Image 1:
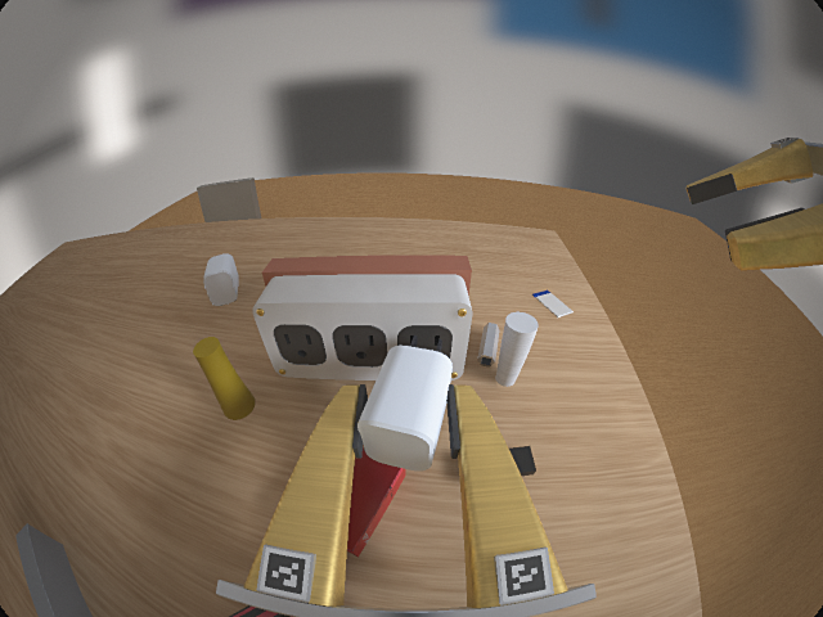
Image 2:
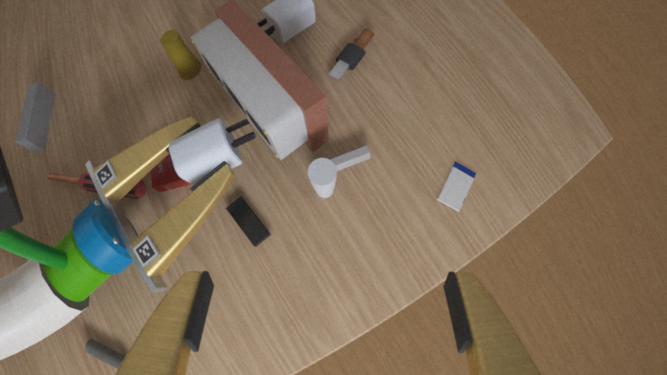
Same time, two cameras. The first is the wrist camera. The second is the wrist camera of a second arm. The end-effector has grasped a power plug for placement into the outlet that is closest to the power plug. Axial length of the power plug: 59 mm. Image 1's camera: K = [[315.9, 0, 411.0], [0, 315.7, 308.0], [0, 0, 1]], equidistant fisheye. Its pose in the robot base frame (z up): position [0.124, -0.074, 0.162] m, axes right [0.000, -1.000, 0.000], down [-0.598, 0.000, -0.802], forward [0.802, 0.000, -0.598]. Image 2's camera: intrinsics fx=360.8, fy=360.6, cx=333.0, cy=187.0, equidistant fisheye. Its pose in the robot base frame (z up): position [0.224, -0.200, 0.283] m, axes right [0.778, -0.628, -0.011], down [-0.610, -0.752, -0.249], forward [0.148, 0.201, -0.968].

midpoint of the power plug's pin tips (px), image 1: (427, 348)
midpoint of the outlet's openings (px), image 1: (424, 347)
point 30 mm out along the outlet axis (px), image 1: (426, 392)
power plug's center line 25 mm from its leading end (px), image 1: (415, 386)
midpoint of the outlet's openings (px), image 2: (258, 127)
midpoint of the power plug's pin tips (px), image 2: (252, 131)
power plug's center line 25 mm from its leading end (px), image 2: (221, 145)
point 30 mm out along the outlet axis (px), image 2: (225, 152)
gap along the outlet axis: 0.5 cm
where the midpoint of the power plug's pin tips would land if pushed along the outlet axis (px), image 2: (258, 127)
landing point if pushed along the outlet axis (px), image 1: (427, 342)
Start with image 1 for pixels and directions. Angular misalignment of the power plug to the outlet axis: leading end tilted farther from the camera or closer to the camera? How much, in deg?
1° closer
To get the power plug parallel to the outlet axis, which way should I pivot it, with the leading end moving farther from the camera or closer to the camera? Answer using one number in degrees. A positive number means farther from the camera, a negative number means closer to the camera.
1
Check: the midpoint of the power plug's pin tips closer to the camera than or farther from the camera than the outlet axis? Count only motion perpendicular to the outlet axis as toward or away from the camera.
closer
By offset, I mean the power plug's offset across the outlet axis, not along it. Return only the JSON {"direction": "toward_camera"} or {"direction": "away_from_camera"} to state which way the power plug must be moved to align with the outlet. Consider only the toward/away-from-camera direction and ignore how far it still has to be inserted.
{"direction": "away_from_camera"}
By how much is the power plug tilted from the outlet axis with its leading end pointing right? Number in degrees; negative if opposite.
15
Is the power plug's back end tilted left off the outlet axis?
yes
